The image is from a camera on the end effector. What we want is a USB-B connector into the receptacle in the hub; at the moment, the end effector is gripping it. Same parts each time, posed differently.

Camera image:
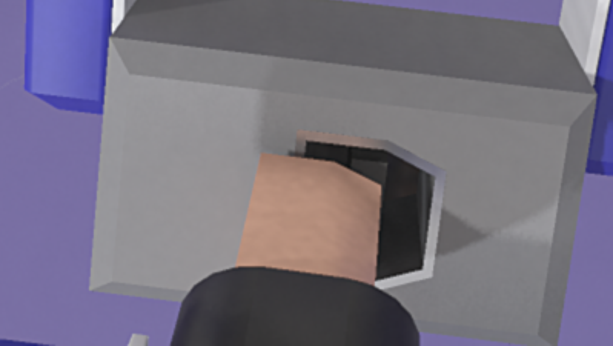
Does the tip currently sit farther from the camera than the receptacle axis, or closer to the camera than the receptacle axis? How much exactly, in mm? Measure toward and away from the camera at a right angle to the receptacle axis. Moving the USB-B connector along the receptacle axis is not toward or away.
closer, 0.3 mm

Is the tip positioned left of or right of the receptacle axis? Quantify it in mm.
left, 2.9 mm

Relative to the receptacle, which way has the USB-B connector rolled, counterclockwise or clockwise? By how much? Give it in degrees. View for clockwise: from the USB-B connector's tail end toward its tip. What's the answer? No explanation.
0°

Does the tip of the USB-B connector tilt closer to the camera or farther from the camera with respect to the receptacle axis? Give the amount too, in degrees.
closer, 11°
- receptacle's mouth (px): (363, 215)

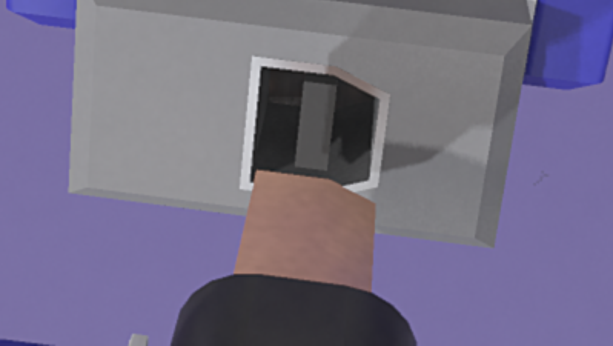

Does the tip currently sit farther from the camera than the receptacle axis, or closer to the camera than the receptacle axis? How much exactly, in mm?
farther, 2.2 mm

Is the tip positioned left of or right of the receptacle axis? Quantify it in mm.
right, 0.7 mm

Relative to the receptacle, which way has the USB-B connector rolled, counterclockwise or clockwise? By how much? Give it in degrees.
0°

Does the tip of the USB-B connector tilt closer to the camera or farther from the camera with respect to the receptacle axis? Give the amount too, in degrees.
0°
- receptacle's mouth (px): (314, 132)
